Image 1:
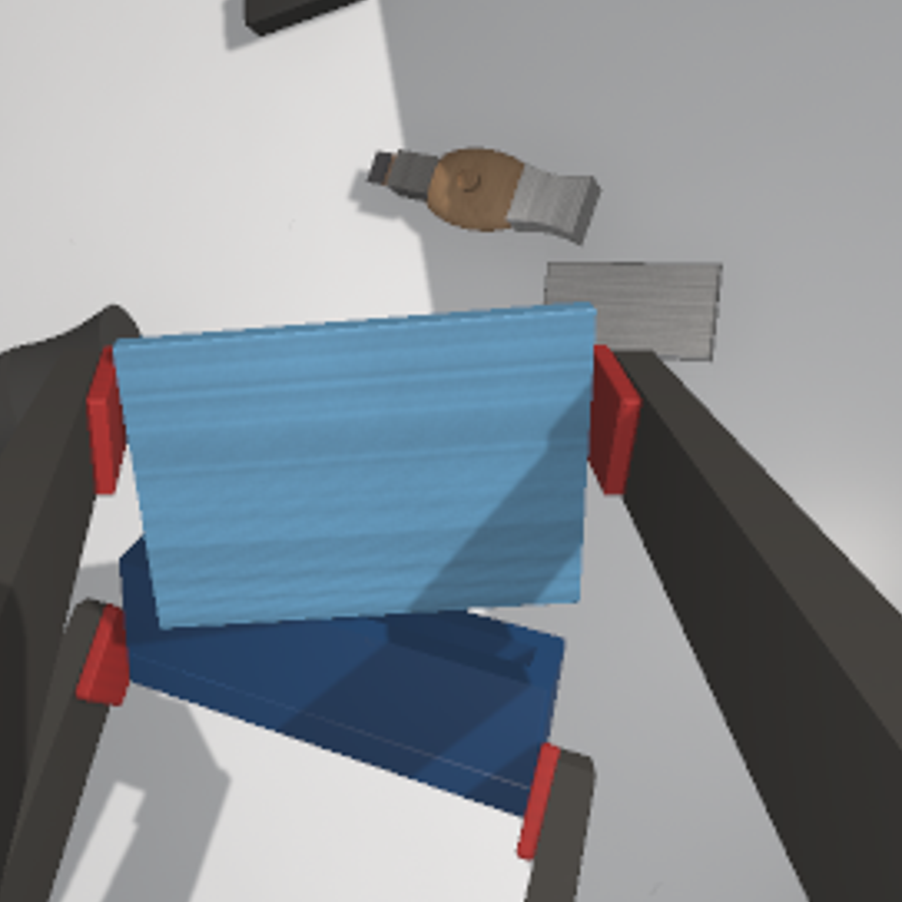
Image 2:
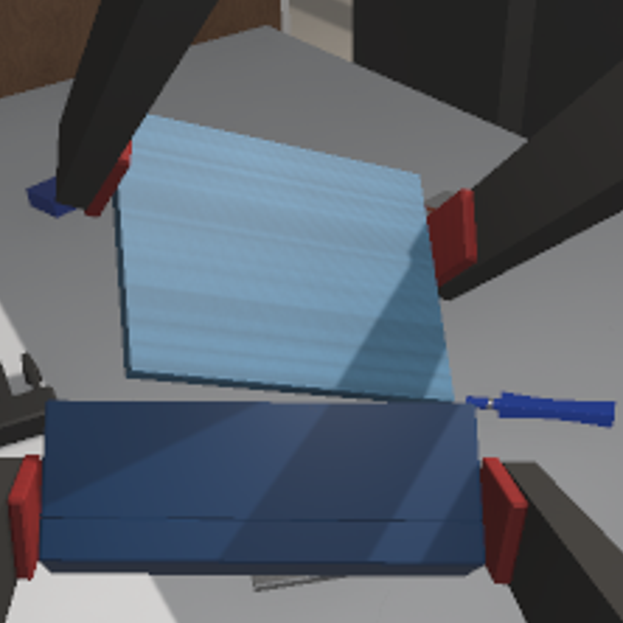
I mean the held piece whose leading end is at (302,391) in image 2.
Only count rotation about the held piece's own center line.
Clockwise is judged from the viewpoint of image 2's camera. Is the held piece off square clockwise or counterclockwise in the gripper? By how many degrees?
Counterclockwise, 0.1 degrees
